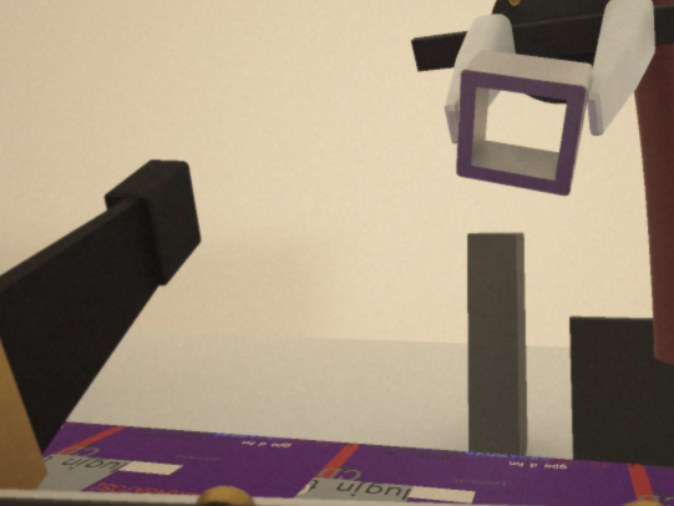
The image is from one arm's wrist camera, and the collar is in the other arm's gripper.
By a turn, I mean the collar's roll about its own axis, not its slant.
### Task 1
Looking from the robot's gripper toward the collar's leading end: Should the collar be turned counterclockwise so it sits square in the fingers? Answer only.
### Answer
no
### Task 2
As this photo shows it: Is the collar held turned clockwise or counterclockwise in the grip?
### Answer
clockwise
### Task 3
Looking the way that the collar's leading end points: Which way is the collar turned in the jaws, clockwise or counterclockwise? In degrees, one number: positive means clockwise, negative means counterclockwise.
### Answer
-14
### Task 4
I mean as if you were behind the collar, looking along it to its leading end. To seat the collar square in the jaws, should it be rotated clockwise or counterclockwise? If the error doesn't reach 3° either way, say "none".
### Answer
clockwise
